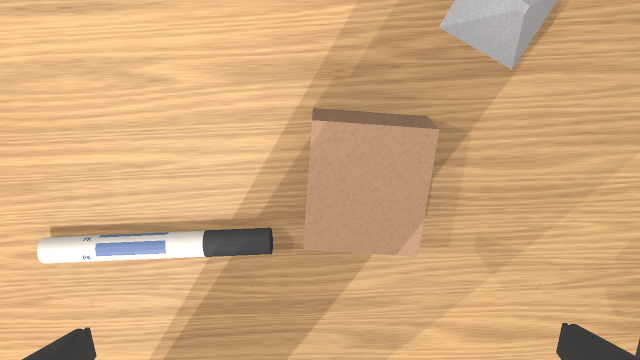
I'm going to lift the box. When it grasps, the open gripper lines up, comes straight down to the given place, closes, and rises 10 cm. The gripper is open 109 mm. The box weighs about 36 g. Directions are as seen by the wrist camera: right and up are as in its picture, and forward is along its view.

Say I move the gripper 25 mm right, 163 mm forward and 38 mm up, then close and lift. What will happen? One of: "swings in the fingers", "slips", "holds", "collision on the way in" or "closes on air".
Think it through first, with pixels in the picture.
Open fingertips: (272, 180) and (457, 178)
Their height above the table: 4 mm
Way in: clear.
The fingers overlap it by 26 mm from their tips.
Width at the pads: 65 mm
Once gripped, the pads press on it about 5° from head-on.
Weight: about 36 g
Center of mass: (365, 182), 2 mm horizontally from the middle of where it's gripped
The pads can hold that.
Answer: holds

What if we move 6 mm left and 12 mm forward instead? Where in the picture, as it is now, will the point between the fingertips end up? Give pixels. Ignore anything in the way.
(301, 324)

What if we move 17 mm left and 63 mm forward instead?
(277, 280)
